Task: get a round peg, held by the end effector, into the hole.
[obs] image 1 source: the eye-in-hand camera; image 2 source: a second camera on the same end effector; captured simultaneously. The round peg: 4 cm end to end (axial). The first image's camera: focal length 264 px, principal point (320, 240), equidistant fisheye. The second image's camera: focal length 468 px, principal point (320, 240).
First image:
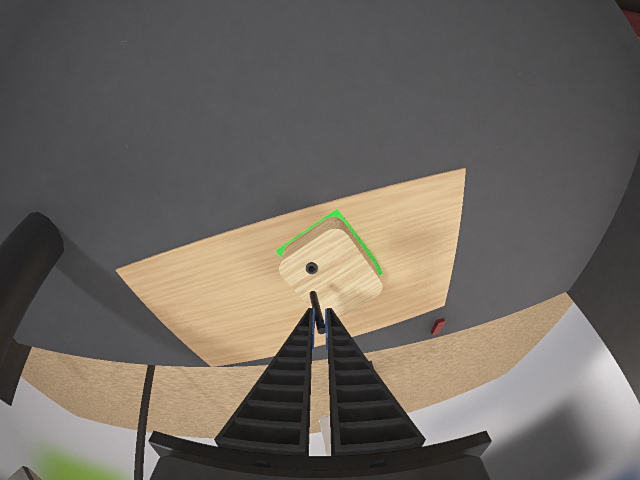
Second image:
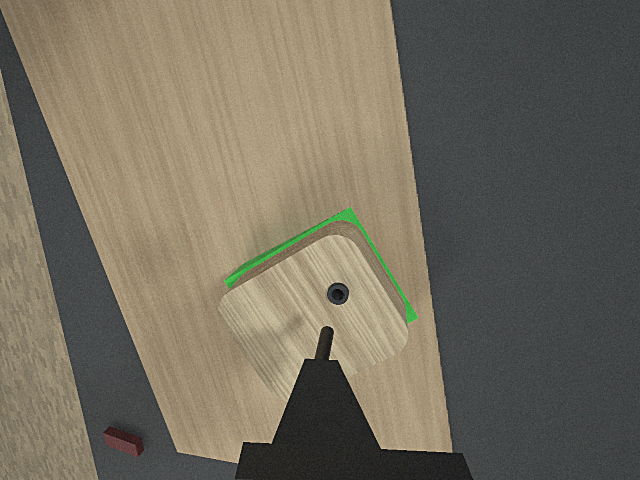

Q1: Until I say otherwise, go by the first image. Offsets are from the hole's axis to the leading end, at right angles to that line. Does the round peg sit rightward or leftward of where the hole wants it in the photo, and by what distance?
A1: Rightward, 2 mm

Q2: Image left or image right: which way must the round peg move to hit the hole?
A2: Image left

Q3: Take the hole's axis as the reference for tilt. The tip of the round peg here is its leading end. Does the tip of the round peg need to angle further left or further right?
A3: Further right

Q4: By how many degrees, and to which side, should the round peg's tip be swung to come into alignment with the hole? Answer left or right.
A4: 8.9 degrees, right

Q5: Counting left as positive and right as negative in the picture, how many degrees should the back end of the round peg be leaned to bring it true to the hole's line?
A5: 8.9°
